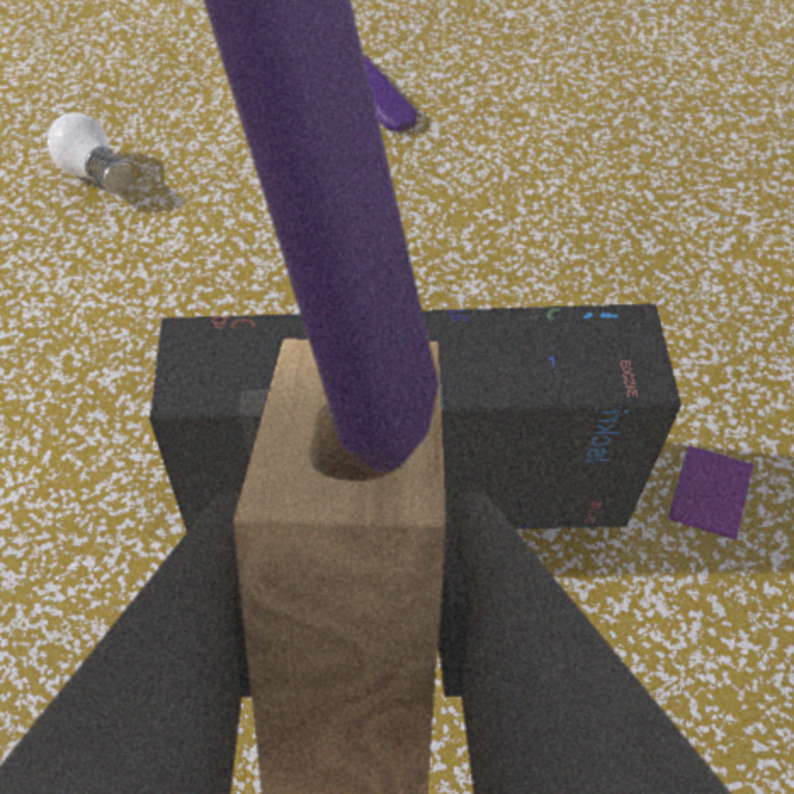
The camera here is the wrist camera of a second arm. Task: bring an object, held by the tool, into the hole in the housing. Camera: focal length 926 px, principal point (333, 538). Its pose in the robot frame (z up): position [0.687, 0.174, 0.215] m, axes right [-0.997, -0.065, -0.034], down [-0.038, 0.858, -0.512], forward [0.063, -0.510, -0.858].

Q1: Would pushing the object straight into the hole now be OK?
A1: Not yet. Tilt the object's rear end 14° to the right, pivoting on its leading end. Roll it 27° anticlockwise, as seen from its rear end. Shift the object 4 mm to the left and 7 mm away from the viewer. Then slide it straight in.

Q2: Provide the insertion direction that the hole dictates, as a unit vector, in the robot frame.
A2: [-0.01, 0.39, -0.92]

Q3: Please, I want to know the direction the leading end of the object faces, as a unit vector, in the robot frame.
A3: [-0.26, 0.38, -0.89]

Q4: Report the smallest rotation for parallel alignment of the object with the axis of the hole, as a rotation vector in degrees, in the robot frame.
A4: [0, -13, -6]

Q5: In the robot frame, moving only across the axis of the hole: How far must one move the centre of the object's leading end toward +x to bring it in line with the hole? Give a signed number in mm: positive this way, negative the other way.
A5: 4

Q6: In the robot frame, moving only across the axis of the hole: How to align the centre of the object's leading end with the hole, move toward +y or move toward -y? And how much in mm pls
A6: -y, 6 mm
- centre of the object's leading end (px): (400, 448)
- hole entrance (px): (358, 435)
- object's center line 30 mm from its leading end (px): (311, 115)
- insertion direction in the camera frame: [0.02, 0.80, 0.59]
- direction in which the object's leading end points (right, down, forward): [0.27, 0.79, 0.55]
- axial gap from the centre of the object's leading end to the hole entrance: 3 mm
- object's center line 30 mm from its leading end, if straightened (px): (410, 101)
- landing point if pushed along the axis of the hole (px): (399, 473)
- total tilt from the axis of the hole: 14°
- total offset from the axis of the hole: 8 mm
